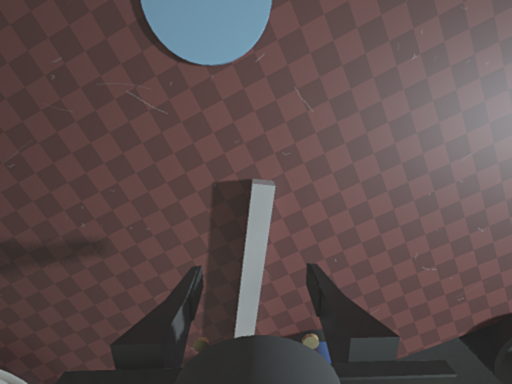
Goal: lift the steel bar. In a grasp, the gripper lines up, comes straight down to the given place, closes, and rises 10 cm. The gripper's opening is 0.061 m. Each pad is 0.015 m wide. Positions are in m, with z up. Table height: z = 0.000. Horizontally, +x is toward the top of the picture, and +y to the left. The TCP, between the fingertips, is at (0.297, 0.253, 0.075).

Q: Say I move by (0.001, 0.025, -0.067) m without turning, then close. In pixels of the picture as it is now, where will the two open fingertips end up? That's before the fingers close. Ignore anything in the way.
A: (188, 226) and (260, 225)

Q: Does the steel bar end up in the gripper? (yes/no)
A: no
